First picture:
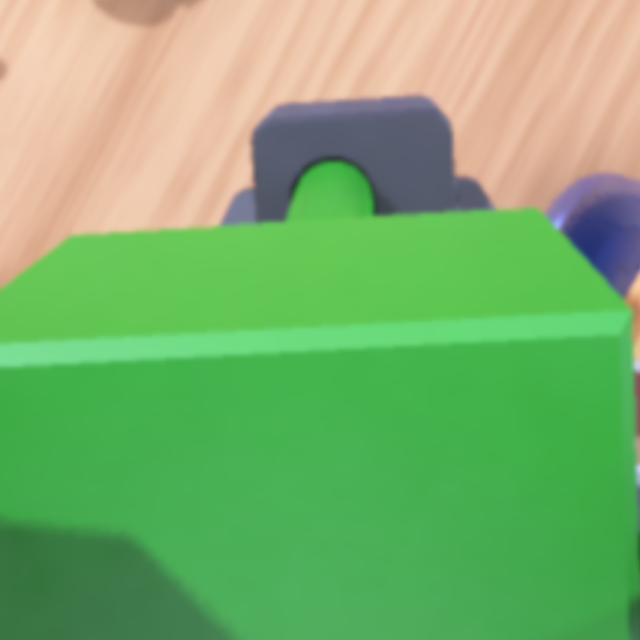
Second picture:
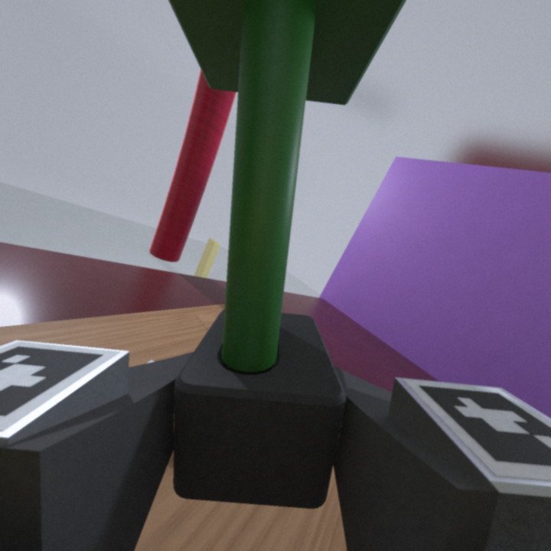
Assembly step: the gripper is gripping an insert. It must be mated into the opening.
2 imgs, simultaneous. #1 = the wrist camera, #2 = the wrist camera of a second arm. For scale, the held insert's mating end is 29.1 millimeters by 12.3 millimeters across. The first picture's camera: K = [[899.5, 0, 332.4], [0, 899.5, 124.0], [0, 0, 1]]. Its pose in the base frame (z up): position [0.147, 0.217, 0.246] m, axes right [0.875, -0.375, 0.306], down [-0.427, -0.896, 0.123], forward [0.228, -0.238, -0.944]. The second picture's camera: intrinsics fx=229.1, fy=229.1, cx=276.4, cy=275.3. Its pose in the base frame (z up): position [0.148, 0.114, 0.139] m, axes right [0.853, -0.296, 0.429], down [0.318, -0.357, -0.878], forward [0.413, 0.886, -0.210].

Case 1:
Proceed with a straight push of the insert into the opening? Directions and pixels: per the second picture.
Yes. It's lined up and straight, so slide it straight in.
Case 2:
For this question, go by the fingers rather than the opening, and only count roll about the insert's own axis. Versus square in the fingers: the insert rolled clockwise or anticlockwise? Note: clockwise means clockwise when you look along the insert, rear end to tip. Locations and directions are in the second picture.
Anticlockwise
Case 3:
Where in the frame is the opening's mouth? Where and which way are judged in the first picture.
[336, 248]
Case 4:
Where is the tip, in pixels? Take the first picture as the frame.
[337, 249]
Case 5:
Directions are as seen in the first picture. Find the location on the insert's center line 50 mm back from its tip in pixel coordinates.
[325, 369]
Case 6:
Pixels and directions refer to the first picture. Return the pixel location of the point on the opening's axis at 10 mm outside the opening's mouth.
[334, 265]
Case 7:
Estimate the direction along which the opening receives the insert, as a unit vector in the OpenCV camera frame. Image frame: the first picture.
[0.03, -0.12, 0.99]
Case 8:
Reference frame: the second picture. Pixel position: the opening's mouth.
[252, 338]
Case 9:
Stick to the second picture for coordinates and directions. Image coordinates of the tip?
[253, 338]
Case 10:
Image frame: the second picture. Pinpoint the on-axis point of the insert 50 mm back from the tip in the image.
[271, 129]
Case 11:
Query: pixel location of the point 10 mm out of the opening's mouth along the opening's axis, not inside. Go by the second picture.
[255, 302]
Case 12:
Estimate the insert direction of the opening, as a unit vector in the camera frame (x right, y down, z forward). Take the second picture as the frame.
[-0.11, 0.97, 0.20]
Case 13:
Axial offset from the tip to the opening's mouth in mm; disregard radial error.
0 mm
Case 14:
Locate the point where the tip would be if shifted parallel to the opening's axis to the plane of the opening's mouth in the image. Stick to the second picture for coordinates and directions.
[253, 338]
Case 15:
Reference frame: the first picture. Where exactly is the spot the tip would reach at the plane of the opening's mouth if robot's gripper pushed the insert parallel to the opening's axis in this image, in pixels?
[337, 249]
